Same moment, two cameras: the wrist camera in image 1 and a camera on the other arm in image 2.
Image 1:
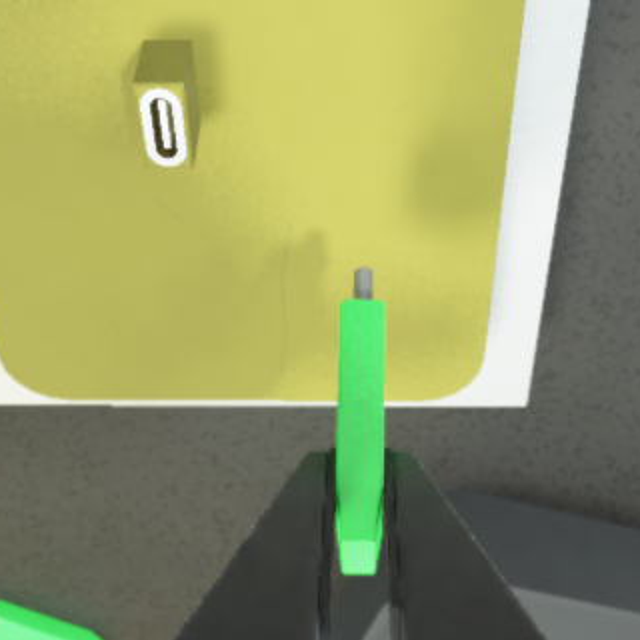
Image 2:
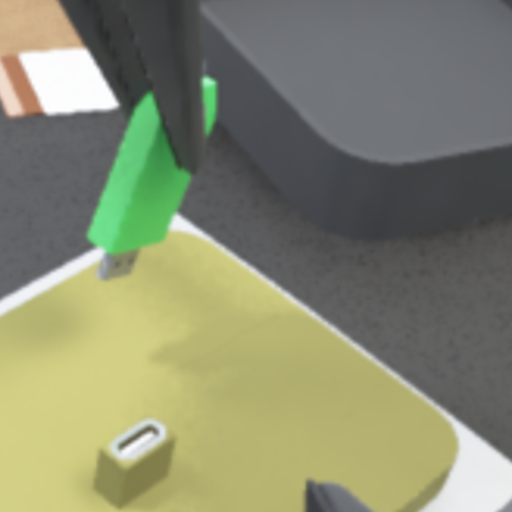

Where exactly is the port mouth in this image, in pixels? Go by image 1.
(163, 128)
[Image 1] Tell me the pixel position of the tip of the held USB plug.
(363, 284)
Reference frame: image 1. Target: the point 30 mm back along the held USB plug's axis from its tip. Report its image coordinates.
(359, 495)
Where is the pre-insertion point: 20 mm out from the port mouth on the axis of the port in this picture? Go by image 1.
(144, 226)
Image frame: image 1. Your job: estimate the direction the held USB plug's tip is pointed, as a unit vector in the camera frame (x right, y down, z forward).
[0.02, -0.91, 0.42]
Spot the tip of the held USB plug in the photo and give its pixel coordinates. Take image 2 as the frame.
(113, 274)
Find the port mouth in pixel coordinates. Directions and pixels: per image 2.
(138, 439)
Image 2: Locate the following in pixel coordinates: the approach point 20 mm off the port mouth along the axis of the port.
(155, 351)
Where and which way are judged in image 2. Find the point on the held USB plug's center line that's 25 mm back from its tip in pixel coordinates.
(161, 149)
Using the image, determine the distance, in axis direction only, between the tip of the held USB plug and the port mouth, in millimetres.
8.9 mm
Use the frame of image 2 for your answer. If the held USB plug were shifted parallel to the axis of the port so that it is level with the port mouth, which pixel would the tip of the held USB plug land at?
(107, 312)
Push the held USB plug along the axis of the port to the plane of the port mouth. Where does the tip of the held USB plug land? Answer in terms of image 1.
(363, 242)
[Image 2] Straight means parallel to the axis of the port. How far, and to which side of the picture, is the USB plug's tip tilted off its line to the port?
11.1° to the left
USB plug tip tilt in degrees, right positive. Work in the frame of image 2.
-11.1
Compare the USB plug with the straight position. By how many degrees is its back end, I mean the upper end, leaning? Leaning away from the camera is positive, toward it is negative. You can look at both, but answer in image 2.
+12.7°
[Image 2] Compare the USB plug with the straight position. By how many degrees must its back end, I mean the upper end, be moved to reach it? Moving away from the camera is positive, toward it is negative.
-12.7°
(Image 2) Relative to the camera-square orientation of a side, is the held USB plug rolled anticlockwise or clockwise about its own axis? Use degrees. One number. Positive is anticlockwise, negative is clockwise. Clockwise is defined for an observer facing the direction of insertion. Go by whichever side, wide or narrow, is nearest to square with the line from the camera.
-32.4
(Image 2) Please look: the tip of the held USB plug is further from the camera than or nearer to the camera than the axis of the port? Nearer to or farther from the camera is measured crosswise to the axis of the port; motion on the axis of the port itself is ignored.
Further
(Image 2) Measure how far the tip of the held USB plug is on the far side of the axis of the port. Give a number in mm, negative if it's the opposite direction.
+28.9
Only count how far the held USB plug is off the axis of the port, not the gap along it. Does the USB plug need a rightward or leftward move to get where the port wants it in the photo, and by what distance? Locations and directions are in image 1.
Leftward, 26.8 mm
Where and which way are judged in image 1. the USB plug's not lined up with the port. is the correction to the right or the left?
to the left
